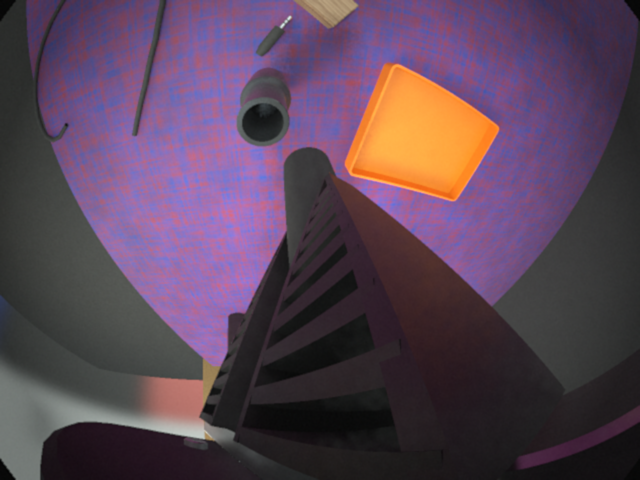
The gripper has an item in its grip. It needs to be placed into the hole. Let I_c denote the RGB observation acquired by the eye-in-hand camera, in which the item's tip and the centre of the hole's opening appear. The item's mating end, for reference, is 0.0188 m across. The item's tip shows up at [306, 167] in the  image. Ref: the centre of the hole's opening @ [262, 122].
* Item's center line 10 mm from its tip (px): [310, 184]
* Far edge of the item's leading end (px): [307, 184]
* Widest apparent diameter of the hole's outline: 42 px
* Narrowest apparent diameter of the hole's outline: 39 px
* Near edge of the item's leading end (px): [306, 147]
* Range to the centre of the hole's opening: 11.5 cm
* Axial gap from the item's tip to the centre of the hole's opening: 32 mm
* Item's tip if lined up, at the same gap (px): [260, 150]
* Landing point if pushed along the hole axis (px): [298, 136]

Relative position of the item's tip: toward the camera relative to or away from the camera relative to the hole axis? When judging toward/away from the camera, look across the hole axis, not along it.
Away

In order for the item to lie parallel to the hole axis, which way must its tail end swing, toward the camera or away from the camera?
Toward

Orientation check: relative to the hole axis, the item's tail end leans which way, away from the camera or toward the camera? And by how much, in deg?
7 degrees away

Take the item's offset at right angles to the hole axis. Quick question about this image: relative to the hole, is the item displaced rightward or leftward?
It's displaced rightward.

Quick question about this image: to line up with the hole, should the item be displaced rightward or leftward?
It should be displaced leftward.
